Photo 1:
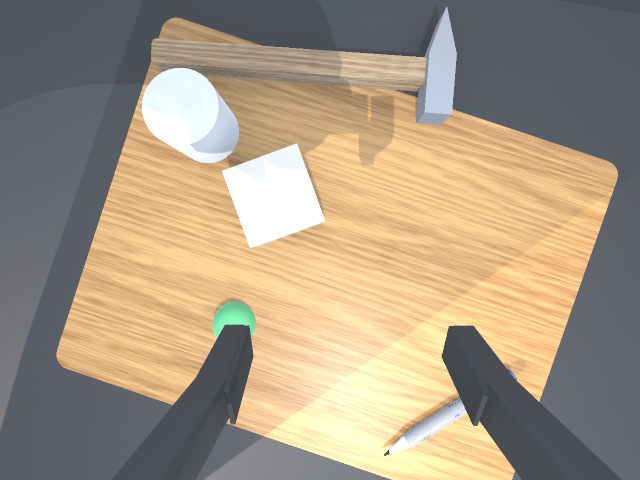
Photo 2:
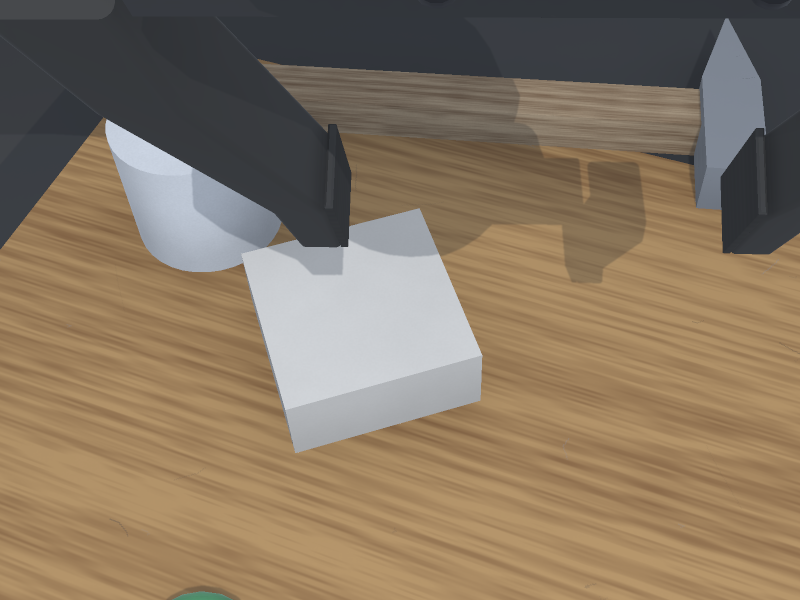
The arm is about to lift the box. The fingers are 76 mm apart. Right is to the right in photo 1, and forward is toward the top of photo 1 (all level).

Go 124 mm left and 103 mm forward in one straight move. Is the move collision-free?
Yes
